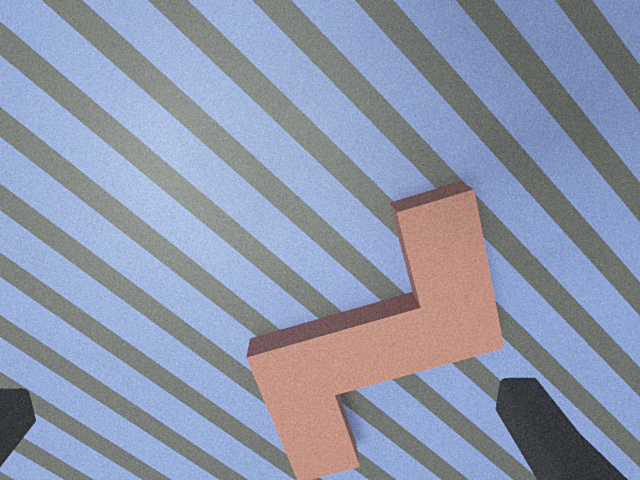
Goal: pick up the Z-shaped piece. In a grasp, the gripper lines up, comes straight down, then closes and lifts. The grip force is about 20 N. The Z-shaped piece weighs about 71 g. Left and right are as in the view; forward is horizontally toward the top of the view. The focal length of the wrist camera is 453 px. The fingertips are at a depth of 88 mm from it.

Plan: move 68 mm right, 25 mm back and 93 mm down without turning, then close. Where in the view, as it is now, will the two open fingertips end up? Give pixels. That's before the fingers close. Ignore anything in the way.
(344, 296) and (557, 293)

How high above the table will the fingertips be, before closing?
8 mm

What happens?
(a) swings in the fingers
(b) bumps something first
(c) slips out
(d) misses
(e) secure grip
e
